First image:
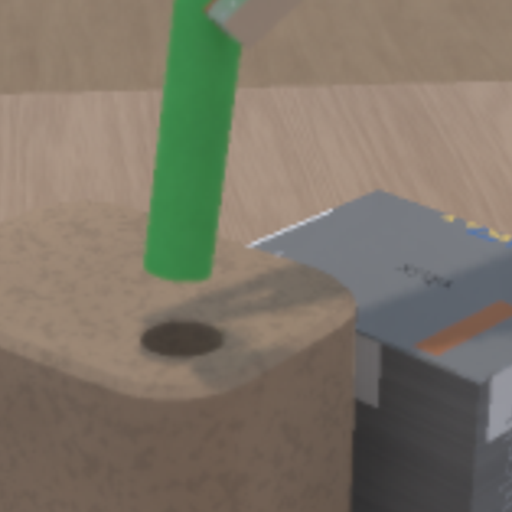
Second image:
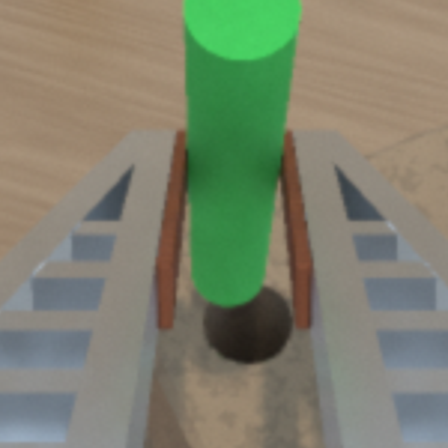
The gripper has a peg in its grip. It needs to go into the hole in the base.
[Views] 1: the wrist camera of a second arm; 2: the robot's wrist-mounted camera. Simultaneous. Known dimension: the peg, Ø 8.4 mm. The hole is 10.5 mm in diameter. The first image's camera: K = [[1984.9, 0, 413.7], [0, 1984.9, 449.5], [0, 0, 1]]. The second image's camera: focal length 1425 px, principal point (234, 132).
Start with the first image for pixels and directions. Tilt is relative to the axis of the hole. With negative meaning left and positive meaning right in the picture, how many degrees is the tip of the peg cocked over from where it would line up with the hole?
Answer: -8°
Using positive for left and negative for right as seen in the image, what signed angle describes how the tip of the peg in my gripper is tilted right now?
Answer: 8°
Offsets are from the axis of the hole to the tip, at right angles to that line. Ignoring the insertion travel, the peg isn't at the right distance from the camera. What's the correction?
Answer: Move it farther from the camera.
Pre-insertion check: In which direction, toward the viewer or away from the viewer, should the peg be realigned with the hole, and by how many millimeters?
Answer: Away from the viewer, 2.7 mm
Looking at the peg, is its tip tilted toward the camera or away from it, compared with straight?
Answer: toward
